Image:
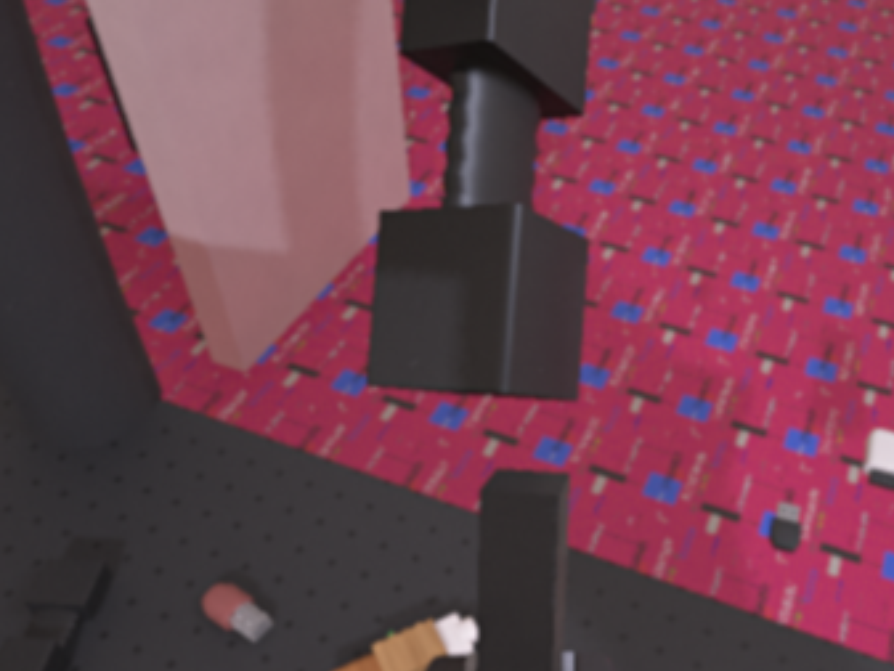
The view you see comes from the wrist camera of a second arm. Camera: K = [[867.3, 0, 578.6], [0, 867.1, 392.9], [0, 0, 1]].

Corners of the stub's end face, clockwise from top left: [496, 467], [570, 472], [559, 495], [479, 489]
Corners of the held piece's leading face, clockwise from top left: [360, 385], [504, 394], [582, 402], [454, 394]
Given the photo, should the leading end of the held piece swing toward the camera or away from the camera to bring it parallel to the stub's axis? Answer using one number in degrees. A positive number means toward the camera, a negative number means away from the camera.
-13
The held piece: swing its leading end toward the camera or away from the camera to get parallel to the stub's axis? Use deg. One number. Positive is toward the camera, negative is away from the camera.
-13
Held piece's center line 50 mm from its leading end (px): [501, 47]
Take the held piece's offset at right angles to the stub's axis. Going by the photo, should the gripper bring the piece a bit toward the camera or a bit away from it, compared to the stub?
A bit toward the camera, 3.4 mm.
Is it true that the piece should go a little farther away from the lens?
No
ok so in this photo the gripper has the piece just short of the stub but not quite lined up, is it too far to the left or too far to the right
too far to the left
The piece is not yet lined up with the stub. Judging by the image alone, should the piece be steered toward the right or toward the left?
Toward the right
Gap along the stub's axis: 11.6 mm
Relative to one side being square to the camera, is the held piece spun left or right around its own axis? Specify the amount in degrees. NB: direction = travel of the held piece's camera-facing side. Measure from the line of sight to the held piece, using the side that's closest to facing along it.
Left, 33°
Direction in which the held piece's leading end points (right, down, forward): [-0.07, 1.00, -0.03]
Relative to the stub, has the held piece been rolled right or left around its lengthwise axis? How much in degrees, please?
Left, 19°
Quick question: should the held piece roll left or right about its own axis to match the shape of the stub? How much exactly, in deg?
Right, 19°
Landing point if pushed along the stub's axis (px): [474, 473]
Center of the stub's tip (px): [526, 480]
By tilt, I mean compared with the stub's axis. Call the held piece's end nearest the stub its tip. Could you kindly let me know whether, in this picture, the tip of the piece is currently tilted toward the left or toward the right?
The tip is tilted toward the left.
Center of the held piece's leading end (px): [476, 394]
